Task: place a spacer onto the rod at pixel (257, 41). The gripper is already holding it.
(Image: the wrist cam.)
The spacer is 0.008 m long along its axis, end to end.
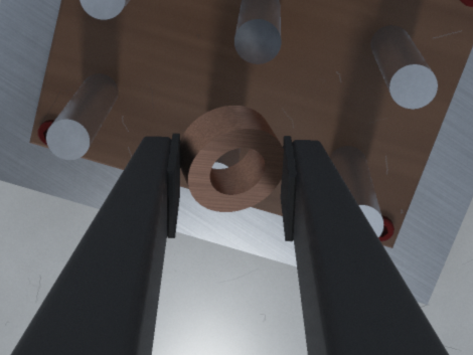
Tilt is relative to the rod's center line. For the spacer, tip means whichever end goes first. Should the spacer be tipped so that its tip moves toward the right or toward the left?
Its tip should move toward the right.

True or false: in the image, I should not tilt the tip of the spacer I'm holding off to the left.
True

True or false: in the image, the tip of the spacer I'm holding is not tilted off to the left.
False

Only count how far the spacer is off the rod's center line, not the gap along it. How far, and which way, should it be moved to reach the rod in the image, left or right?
4.1 mm right

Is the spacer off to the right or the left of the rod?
It's off to the left.

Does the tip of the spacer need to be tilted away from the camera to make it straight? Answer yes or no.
yes

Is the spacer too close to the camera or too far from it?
Too far
